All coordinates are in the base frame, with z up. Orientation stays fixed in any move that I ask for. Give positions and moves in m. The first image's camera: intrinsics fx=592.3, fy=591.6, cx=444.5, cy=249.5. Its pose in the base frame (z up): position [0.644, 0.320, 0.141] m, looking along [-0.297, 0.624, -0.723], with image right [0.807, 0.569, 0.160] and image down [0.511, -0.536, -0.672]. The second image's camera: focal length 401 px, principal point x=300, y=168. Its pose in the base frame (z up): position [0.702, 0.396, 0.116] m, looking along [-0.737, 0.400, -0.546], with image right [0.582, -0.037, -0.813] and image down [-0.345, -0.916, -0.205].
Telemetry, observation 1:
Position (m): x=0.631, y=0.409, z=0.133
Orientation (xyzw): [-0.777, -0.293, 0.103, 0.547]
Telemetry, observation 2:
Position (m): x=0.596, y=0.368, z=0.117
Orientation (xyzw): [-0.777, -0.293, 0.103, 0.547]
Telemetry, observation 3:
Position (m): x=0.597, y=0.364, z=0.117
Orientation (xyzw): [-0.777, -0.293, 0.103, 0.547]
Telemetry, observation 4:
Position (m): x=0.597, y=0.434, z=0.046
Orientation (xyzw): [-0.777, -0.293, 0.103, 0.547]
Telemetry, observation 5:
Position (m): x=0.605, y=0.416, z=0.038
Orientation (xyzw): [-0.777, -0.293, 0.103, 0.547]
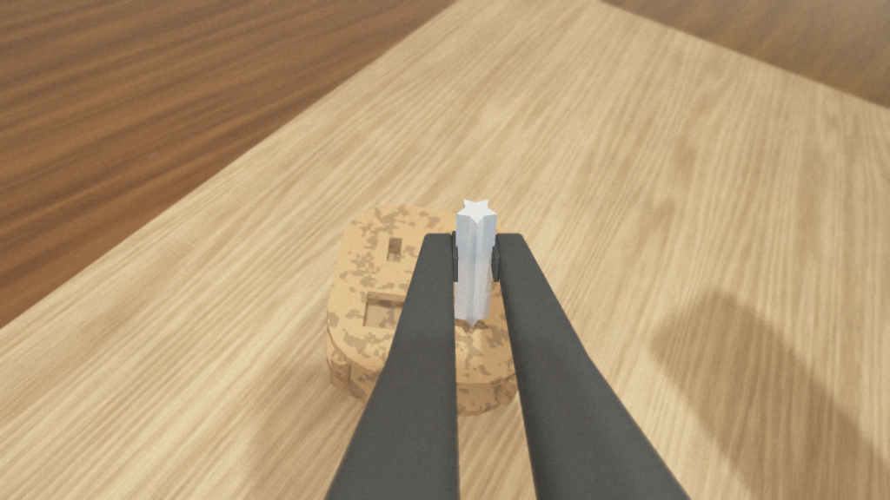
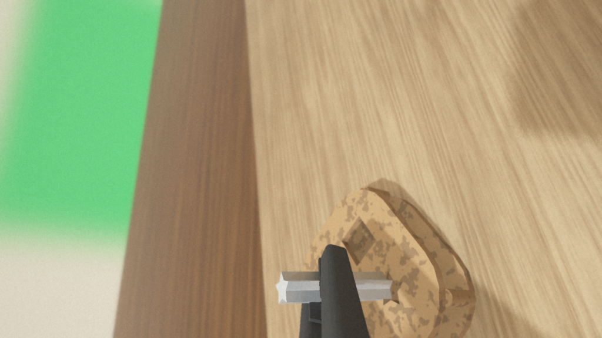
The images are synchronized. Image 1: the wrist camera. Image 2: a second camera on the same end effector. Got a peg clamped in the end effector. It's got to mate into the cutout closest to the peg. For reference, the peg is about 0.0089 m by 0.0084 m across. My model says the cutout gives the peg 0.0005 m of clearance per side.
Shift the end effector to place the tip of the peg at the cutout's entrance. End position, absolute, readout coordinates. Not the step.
x=0.605, y=0.415, z=0.036
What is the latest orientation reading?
[-0.777, -0.293, 0.103, 0.547]
